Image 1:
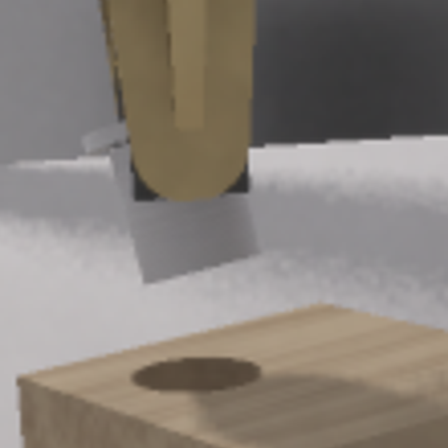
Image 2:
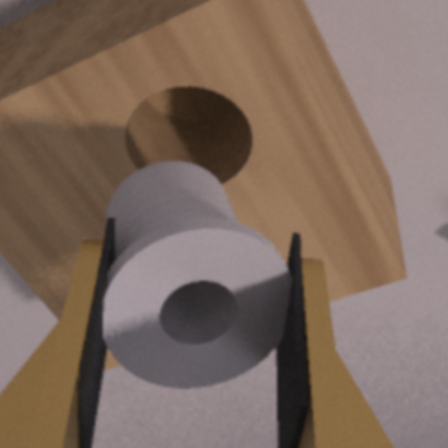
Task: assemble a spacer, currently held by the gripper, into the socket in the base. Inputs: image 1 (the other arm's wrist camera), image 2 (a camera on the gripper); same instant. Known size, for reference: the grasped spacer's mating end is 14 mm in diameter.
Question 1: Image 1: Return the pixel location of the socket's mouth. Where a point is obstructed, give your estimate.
(196, 374)
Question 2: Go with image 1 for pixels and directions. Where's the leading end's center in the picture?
(202, 269)
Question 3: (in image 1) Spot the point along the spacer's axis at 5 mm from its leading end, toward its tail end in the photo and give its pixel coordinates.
(191, 228)
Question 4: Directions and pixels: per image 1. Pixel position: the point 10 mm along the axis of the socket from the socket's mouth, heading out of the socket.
(191, 292)
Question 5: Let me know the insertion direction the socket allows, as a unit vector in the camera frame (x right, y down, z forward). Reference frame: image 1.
[0.10, 0.97, 0.21]
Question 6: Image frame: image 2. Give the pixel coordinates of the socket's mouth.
(188, 141)
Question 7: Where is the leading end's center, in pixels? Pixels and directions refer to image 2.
(167, 217)
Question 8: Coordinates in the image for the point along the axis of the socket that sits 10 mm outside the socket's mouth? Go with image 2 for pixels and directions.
(183, 192)
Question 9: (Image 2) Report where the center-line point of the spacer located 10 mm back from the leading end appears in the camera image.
(183, 265)
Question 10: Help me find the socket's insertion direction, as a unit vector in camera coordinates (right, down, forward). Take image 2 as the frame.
[0.11, -0.68, 0.72]
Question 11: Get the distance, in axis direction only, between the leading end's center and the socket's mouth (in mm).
13 mm
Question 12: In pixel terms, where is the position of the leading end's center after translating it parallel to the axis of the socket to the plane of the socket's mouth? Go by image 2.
(175, 149)
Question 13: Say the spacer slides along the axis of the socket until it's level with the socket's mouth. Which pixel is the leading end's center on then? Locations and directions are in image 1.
(209, 376)
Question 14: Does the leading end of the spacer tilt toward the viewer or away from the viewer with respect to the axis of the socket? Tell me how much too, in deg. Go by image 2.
away, 11°
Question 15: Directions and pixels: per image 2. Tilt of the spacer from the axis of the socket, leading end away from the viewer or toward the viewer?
away
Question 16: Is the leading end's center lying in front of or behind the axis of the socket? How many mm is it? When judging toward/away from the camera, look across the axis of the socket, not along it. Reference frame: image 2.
behind, 1 mm
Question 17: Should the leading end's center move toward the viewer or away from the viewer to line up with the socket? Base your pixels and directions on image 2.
toward
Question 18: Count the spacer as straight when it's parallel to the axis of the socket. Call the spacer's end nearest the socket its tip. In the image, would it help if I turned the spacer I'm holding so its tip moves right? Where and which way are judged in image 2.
Yes
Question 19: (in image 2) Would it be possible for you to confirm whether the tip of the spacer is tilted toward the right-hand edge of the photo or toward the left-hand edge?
It is tilted toward the left-hand edge.
